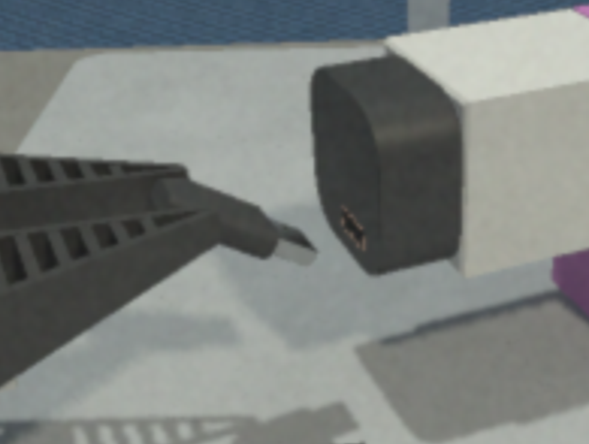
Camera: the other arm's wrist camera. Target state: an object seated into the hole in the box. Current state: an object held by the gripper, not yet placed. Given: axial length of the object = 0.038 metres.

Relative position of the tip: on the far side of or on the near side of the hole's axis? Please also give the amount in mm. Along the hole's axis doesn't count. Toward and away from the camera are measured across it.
Unclear from this view: probably between 6.0 mm to the near side and 5.0 mm to the far side. A closer look or another angle would help.
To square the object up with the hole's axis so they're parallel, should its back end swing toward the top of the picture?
No
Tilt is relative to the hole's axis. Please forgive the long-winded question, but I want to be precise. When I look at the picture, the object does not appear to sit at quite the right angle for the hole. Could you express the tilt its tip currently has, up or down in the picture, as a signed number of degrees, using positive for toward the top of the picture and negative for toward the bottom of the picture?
-27.7°
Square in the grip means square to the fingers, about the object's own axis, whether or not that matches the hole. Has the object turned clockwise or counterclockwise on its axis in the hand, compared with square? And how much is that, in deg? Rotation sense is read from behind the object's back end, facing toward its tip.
Unclear from this view: probably between 18.0° clockwise and 10.0° counterclockwise. I'd look again from closer, or from another side.
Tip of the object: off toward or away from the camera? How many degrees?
Away, 21.2°
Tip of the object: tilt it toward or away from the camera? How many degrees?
Toward, 21.2°
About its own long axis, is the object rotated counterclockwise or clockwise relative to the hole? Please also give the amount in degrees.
Hard to tell from this view: somewhere between 21.0° clockwise and 7.0° counterclockwise. I'd look again from closer, or from another side.
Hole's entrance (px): [353, 228]
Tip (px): [305, 248]
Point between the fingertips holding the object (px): [202, 201]
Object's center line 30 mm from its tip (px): [193, 207]
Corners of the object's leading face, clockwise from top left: [300, 229], [319, 252], [310, 269], [292, 245]
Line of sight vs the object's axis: 58.6°
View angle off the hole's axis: 72.5°
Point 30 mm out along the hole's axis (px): [230, 255]
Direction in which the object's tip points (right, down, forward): [0.74, 0.26, 0.62]
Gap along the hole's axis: 12.2 mm
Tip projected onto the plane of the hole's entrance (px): [354, 237]
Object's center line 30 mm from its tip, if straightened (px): [178, 277]
